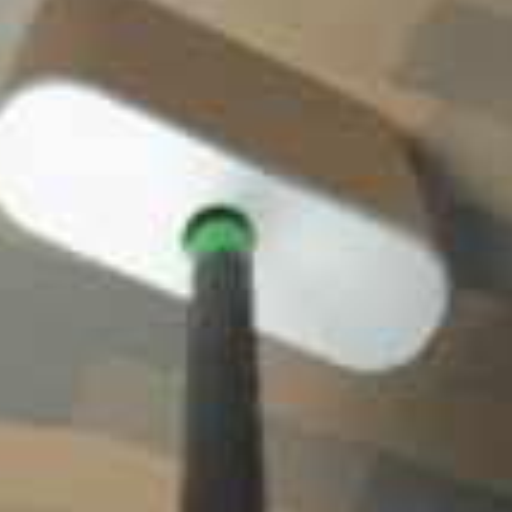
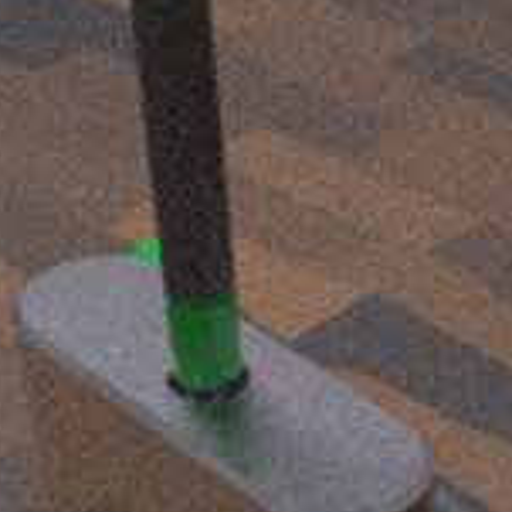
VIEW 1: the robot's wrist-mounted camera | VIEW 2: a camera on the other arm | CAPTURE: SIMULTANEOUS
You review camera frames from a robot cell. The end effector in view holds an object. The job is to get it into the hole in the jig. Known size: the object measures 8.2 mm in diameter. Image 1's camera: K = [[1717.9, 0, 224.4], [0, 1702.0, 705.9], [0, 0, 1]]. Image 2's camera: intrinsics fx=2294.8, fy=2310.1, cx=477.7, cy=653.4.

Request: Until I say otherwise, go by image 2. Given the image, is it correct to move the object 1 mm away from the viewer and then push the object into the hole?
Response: Yes. It's already straight, so go ahead.
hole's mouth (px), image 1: (217, 240)
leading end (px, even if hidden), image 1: (221, 248)
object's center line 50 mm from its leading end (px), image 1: (222, 400)
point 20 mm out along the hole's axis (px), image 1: (217, 293)
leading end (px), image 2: (208, 373)
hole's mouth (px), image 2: (208, 377)
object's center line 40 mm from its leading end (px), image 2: (175, 55)
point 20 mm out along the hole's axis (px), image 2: (192, 227)
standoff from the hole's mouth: 1 mm
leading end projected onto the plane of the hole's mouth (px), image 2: (209, 381)
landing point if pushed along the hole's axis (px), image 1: (221, 245)

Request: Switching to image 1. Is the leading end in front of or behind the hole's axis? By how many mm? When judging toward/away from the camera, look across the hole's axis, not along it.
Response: behind, 1 mm

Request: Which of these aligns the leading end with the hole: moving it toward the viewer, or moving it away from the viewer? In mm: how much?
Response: toward, 1 mm
